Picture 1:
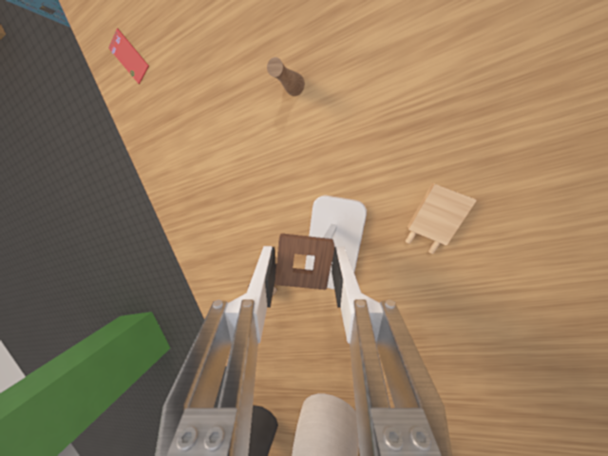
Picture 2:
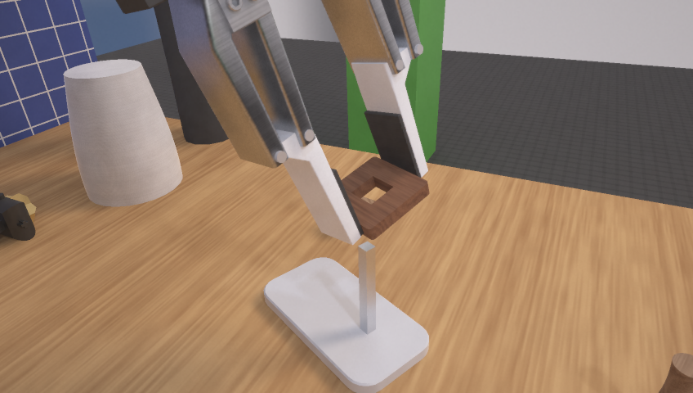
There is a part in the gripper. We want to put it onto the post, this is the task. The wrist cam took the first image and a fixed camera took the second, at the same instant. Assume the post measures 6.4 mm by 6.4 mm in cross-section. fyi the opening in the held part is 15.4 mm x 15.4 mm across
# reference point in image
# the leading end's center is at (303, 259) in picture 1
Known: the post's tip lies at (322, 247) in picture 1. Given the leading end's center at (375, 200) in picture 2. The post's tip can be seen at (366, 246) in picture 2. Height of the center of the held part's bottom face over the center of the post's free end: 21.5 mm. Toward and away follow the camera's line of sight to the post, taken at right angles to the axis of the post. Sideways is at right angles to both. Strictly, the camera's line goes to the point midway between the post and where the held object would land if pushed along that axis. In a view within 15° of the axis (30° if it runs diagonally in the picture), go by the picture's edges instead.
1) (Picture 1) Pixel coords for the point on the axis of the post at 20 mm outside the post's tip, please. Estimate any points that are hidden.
(317, 256)
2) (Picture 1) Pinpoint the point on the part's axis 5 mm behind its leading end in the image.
(303, 263)
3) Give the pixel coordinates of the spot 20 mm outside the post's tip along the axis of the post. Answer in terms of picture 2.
(366, 213)
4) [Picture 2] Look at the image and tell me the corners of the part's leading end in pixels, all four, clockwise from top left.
(321, 207), (377, 166), (431, 193), (373, 241)
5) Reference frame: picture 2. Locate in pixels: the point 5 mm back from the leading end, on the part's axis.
(373, 193)
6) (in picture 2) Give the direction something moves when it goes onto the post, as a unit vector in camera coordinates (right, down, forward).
[0.03, 0.87, 0.50]
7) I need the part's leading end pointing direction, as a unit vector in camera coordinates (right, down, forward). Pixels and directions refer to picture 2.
[0.25, 0.74, 0.63]
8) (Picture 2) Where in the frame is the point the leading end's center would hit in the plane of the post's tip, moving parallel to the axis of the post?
(375, 235)
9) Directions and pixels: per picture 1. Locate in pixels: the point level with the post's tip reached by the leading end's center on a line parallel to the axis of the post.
(310, 249)
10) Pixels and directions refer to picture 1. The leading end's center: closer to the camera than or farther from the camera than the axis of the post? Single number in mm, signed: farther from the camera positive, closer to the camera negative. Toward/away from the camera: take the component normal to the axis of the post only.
7.5
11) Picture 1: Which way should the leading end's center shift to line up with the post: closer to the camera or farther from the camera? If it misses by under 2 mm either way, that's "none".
Closer
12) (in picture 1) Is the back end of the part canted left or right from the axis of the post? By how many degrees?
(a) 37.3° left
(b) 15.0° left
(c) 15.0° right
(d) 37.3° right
c
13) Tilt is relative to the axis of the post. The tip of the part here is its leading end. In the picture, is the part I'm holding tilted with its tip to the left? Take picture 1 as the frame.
Yes
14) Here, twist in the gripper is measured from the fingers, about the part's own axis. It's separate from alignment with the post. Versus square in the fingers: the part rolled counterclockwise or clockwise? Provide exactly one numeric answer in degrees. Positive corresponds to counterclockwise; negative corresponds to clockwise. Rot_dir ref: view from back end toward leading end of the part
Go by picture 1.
-6.6
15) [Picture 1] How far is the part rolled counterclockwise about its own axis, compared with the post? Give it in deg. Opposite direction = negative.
-0.4
